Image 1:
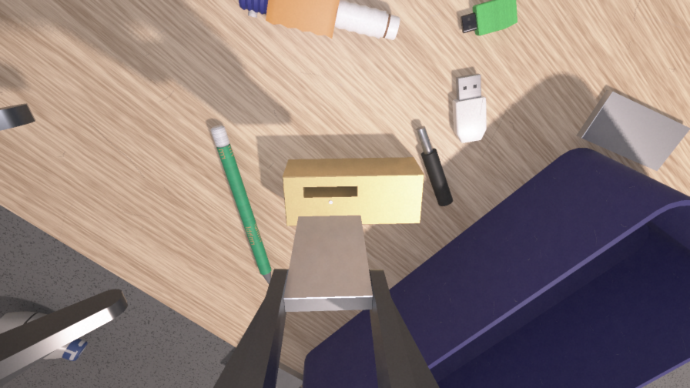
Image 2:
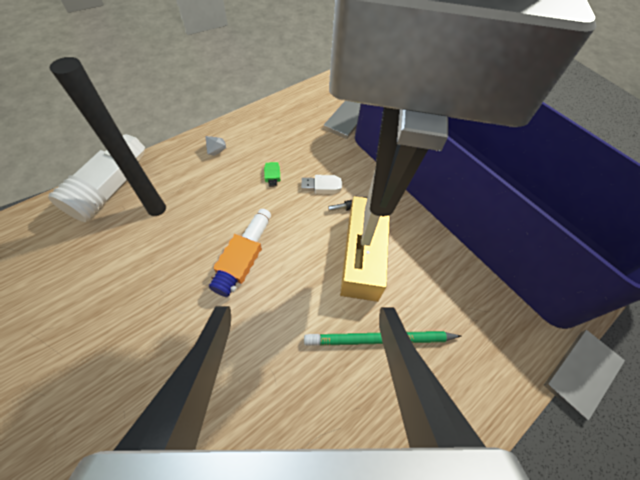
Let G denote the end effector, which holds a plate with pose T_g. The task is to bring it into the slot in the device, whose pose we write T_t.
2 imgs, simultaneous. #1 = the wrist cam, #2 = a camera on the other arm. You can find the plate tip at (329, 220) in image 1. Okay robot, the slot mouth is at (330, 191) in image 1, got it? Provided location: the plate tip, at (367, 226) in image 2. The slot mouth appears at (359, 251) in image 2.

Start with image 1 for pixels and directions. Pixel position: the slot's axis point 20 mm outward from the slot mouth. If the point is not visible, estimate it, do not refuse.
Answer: (330, 209)

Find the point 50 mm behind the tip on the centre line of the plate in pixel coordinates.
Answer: (328, 293)

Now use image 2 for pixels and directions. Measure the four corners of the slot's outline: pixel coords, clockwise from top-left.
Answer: (357, 233), (365, 235), (362, 269), (353, 268)

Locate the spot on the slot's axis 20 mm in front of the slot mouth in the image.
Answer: (364, 236)

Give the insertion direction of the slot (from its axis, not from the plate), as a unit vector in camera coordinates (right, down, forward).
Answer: [-0.05, 0.51, 0.86]

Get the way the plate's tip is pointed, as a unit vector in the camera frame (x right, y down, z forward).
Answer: [-0.04, 0.51, 0.86]

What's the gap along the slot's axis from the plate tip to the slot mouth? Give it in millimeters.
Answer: 32 mm

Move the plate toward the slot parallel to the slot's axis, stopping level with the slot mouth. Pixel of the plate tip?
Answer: (359, 251)

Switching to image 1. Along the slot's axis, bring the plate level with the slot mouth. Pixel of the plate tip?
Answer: (330, 191)

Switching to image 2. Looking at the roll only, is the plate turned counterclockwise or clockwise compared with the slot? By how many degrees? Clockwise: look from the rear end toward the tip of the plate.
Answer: 0.0 degrees

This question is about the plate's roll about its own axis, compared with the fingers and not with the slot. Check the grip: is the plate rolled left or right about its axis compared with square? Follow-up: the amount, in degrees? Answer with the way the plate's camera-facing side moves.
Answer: right, 2.3 degrees
